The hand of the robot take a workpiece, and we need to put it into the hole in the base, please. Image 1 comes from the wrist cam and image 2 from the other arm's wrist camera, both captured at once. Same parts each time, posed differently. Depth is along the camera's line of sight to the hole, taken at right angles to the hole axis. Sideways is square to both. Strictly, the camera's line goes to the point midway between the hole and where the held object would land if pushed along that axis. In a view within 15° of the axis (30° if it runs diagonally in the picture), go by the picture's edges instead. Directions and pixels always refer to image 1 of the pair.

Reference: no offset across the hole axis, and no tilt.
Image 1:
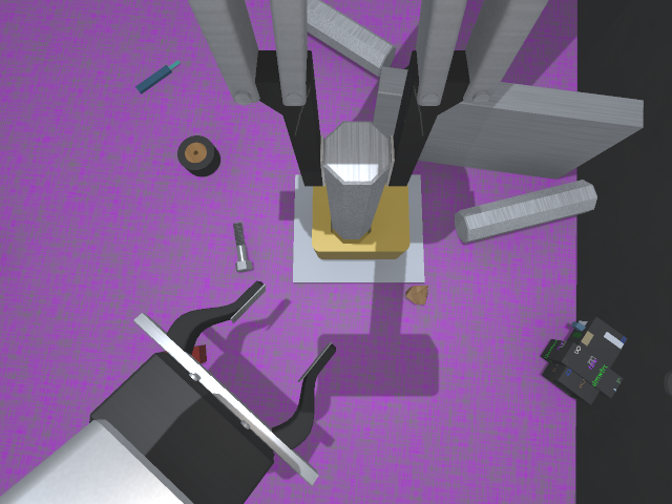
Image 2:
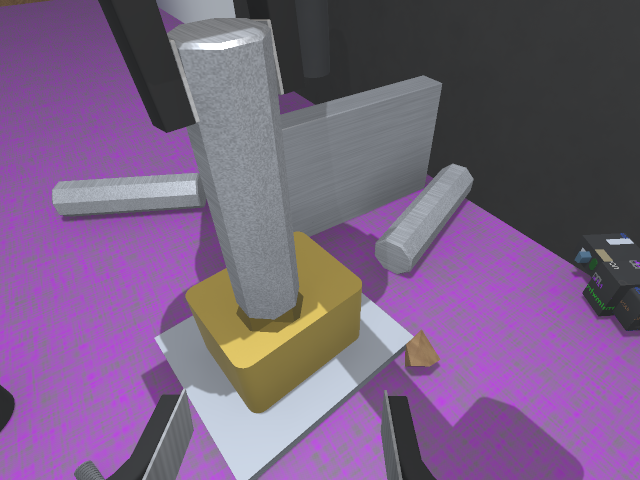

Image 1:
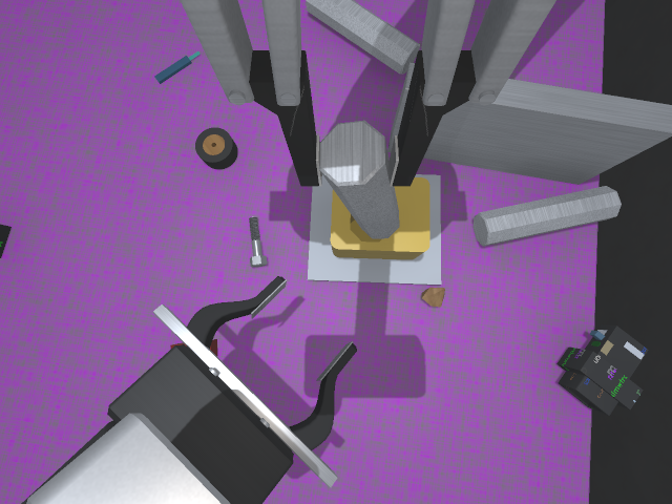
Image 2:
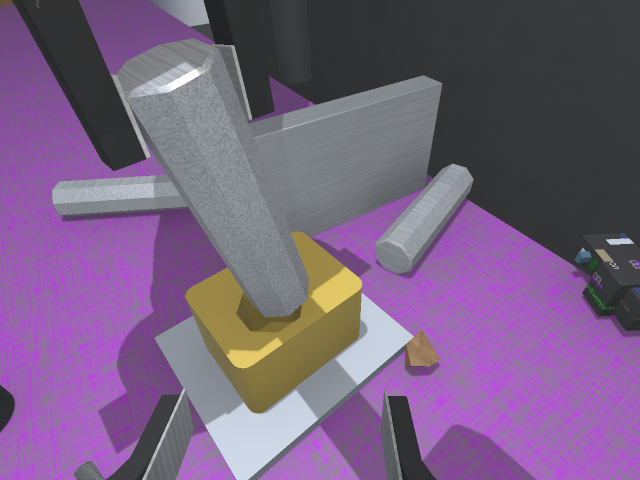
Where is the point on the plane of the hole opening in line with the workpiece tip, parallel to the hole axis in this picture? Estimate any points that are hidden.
(379,222)

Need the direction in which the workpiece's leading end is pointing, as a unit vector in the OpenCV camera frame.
[0.21, 0.16, 0.97]

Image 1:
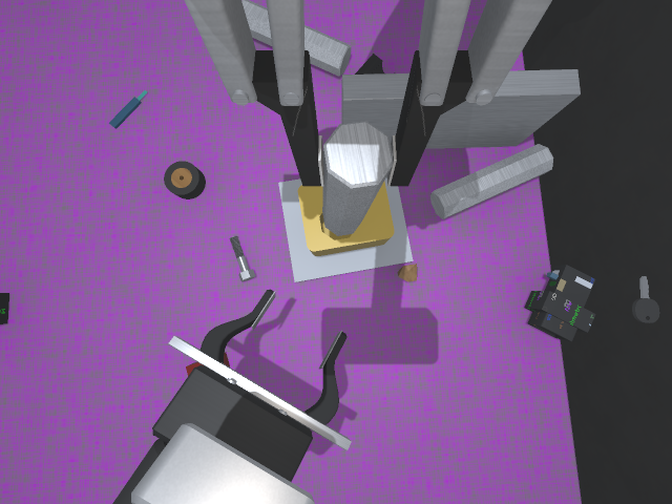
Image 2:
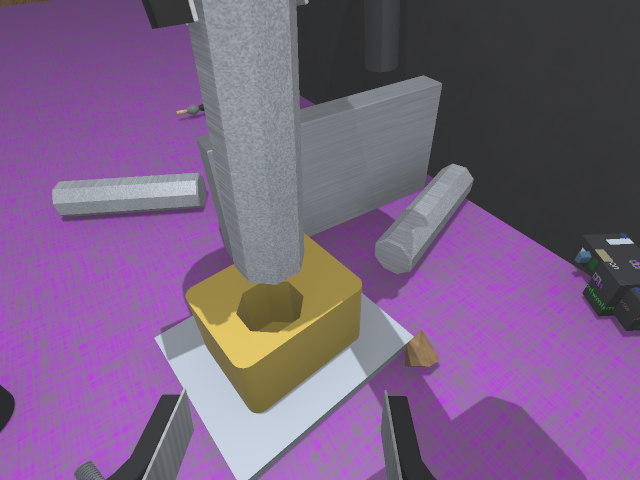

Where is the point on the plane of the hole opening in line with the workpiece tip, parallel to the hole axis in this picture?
(342,225)

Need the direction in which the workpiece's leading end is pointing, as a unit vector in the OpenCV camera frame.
[-0.07, 0.13, 0.99]

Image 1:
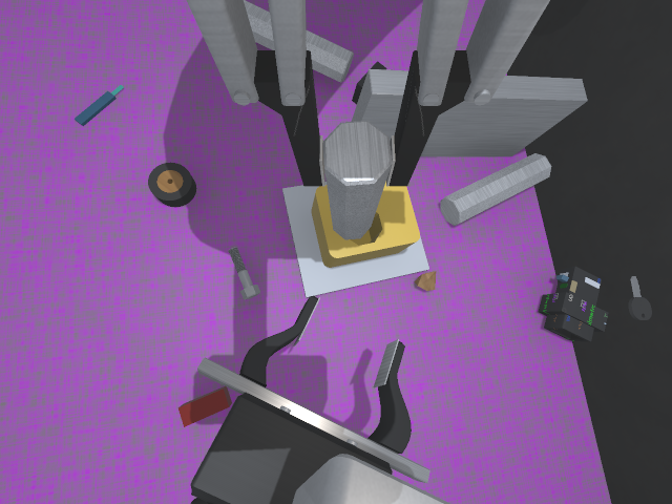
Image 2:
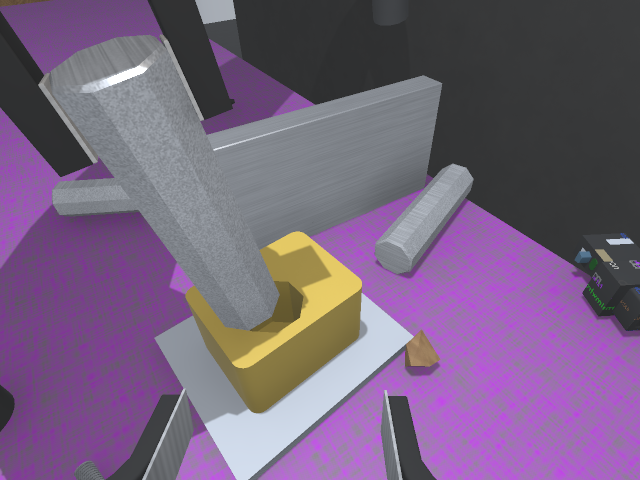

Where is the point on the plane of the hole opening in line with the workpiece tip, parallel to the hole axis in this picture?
(349,224)

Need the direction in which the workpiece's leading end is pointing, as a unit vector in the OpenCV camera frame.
[0.00, 0.16, 0.99]
